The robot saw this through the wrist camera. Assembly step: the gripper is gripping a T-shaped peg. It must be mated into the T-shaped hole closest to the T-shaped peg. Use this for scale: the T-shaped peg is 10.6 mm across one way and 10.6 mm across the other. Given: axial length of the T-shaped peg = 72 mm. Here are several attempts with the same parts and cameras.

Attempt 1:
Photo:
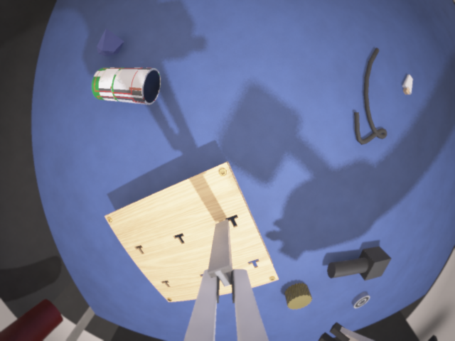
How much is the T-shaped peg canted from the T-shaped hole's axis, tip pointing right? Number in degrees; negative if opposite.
-3

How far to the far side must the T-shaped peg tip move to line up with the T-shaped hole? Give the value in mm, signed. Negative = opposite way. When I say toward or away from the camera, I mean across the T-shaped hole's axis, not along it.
-3.4

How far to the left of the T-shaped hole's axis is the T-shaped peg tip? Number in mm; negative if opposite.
7.1

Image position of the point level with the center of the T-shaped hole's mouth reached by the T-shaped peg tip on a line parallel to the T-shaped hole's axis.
(224, 224)

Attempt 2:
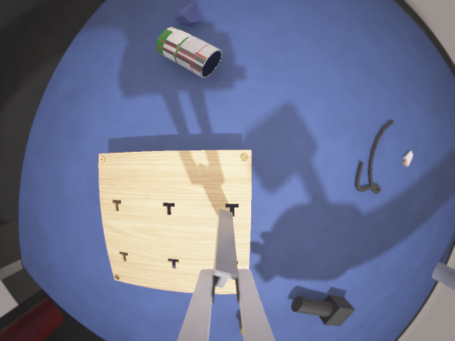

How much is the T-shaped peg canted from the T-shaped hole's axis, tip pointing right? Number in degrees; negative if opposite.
0

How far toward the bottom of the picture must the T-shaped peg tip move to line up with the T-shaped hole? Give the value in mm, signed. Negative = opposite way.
-4.5

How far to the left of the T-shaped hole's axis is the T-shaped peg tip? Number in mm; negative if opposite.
6.6

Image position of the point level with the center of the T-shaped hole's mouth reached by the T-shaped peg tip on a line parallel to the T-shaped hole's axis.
(223, 215)

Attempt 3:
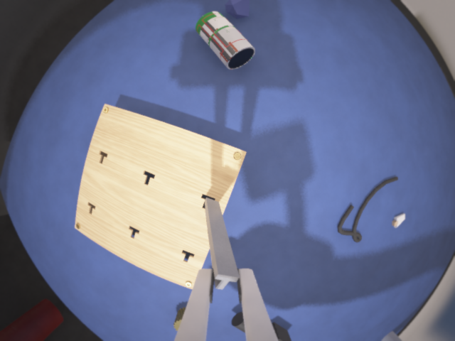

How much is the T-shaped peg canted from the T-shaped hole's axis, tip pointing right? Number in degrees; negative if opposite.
-9

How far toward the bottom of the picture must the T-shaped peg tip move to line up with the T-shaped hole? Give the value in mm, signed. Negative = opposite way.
-1.6

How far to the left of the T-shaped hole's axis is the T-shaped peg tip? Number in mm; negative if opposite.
-2.6

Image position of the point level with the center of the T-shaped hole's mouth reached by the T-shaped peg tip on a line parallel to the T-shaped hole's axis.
(209, 204)

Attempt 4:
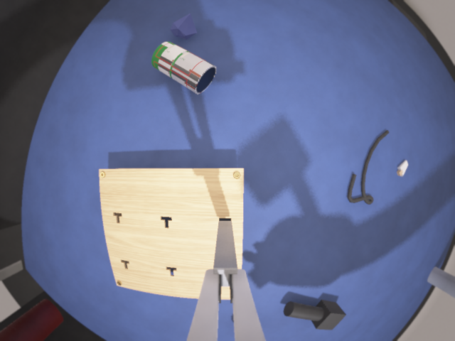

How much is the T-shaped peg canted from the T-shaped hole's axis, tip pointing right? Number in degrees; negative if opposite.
0

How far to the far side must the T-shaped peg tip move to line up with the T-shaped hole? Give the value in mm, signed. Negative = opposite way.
0.0

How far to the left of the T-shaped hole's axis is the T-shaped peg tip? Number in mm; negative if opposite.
0.0

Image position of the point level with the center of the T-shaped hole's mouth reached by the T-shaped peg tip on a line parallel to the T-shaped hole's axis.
(225, 224)

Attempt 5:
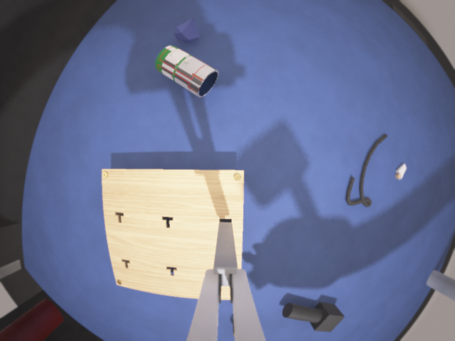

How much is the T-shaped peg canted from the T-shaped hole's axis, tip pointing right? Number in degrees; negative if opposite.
0

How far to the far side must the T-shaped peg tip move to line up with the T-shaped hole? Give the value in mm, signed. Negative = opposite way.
0.0

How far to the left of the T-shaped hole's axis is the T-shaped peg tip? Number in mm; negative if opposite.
0.0

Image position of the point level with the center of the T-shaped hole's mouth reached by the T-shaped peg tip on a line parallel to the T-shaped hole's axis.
(225, 224)

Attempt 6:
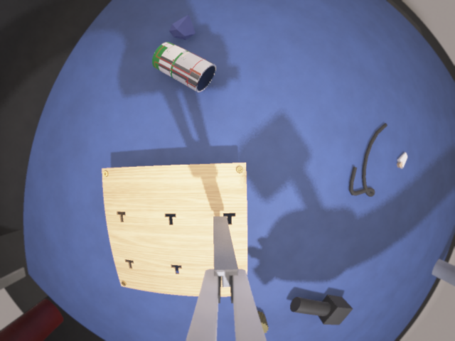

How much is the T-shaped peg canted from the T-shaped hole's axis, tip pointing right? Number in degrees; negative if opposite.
-4

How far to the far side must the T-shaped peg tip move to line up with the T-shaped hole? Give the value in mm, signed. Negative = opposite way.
-0.2

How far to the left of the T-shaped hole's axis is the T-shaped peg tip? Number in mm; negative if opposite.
7.9

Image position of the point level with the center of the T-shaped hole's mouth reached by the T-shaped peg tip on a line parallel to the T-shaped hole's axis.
(220, 219)

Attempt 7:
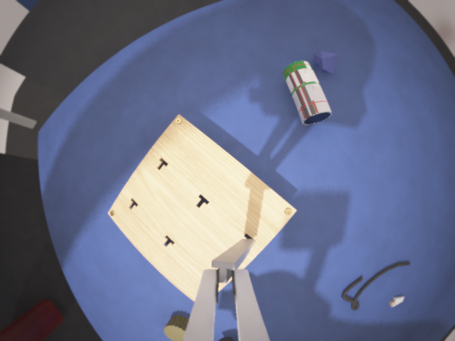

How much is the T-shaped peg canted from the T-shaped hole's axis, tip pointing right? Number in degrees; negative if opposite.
9

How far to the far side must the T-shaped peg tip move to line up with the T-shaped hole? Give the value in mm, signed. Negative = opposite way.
-1.2

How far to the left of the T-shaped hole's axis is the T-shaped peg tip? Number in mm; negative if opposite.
-1.5

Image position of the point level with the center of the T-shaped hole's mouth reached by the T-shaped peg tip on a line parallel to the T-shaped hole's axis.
(248, 242)
